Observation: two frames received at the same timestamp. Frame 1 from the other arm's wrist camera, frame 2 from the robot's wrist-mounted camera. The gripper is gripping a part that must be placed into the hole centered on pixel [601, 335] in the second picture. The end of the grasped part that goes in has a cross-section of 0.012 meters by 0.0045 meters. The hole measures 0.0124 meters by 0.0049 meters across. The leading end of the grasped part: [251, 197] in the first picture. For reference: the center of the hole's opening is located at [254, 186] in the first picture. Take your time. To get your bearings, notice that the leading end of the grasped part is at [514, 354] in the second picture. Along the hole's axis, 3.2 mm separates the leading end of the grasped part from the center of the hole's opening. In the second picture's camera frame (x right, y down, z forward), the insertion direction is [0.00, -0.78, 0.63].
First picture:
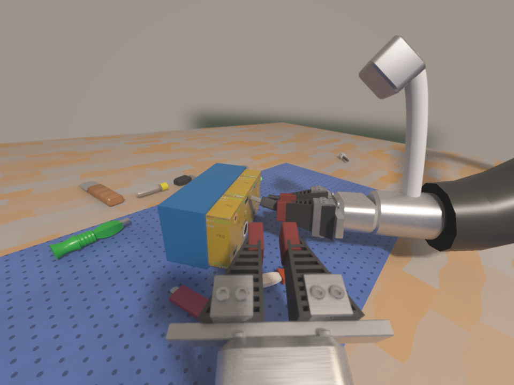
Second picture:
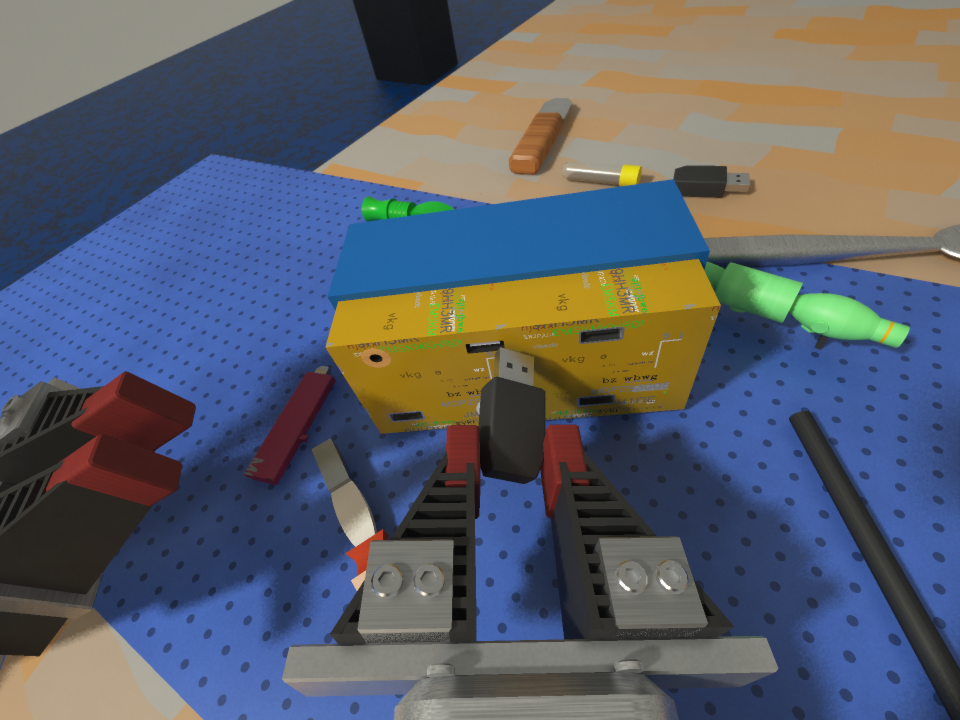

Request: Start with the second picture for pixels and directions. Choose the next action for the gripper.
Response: Swing the part's back end 6° right and 8° closer to the camera, pivoting on its leading end. Roll it 33° counterclockwise, as seen from its back end. Move the part 27.4 mm right. Then guide it straight in.

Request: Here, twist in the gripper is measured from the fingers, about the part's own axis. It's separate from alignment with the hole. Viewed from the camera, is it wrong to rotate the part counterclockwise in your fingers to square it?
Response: No

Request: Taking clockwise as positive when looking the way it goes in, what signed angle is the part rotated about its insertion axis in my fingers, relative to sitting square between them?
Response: 22°
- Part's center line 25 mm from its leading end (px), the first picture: [273, 205]
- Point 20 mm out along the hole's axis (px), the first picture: [271, 188]
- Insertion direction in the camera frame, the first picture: [-0.97, -0.14, 0.18]
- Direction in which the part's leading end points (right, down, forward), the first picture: [-0.93, -0.31, 0.20]
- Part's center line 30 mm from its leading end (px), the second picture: [510, 445]
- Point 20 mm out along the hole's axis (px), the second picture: [613, 387]
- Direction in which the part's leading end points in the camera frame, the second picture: [0.07, -0.87, 0.50]
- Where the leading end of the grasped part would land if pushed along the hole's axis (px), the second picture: [514, 347]
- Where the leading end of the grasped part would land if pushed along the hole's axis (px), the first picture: [248, 197]
